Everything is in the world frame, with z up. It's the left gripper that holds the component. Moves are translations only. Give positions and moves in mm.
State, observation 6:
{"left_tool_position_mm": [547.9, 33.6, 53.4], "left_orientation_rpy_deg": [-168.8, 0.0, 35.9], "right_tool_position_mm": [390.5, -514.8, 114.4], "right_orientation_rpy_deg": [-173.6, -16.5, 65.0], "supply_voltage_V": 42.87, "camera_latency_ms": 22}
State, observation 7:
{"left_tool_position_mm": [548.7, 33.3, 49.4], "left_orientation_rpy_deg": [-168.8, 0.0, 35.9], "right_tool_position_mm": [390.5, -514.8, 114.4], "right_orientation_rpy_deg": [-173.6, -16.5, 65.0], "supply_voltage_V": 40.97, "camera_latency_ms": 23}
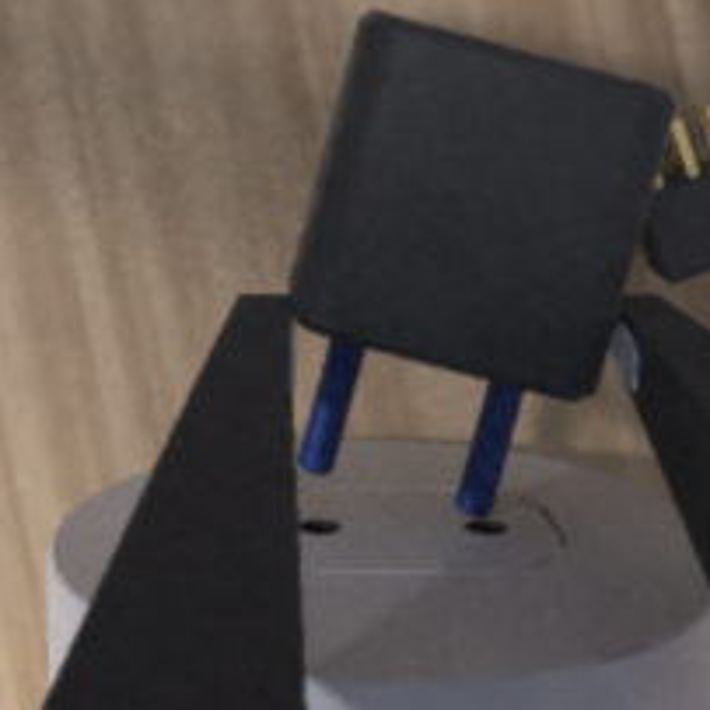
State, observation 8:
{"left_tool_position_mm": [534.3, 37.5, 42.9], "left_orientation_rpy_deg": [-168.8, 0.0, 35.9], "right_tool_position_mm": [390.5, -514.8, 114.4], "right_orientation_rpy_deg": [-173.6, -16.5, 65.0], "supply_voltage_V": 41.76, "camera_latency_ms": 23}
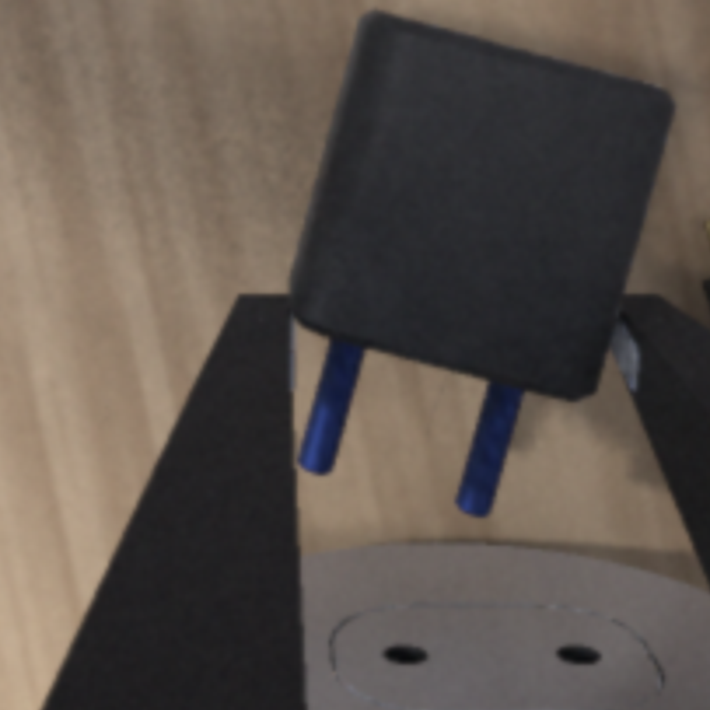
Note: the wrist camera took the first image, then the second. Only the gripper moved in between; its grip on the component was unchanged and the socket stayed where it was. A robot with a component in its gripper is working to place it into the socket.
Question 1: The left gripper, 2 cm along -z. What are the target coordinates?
[534.3, 37.5, 22.9]

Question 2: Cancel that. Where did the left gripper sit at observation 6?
[547.9, 33.6, 53.4]

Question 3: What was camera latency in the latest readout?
23 ms
